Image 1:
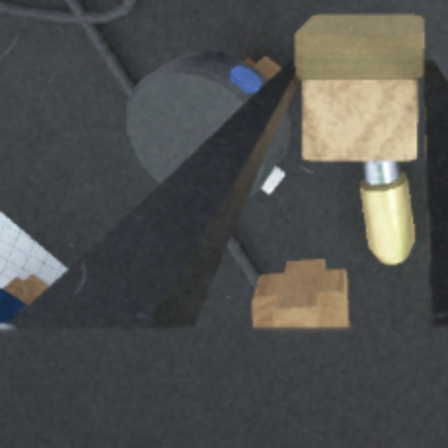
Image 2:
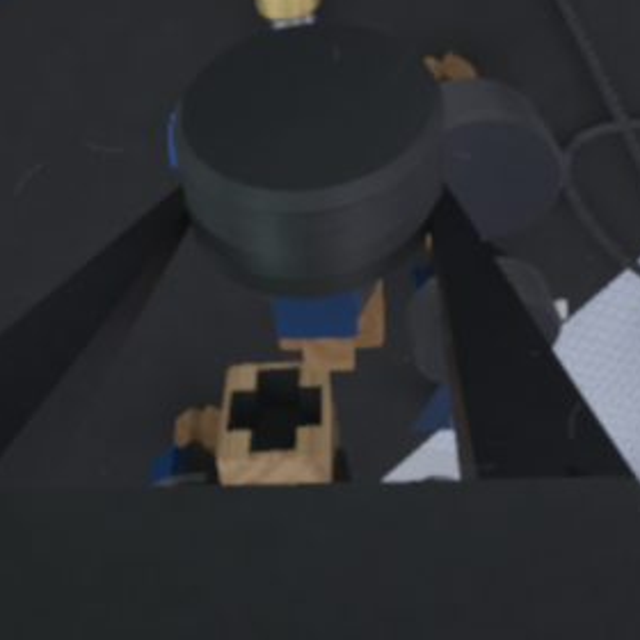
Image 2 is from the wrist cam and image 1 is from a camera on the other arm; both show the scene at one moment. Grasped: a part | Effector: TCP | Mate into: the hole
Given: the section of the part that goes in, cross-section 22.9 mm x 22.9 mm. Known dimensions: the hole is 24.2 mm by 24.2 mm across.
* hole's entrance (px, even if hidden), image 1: x=364, y=140
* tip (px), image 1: x=300, y=282
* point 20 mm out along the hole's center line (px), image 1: x=364, y=214
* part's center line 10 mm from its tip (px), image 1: x=302, y=319
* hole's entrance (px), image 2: x=275, y=407
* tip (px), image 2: x=333, y=329
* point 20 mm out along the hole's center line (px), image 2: x=270, y=360
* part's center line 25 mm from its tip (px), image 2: x=326, y=254
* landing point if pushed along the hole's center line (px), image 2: x=336, y=419
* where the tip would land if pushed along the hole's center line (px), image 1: x=299, y=146

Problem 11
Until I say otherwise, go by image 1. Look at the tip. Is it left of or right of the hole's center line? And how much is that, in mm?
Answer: 16.4 mm left

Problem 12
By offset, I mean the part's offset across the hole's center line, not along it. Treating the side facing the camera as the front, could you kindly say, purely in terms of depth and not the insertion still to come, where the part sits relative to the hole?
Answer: In front of it

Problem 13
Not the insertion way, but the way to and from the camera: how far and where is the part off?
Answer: 2.3 mm too close to the camera
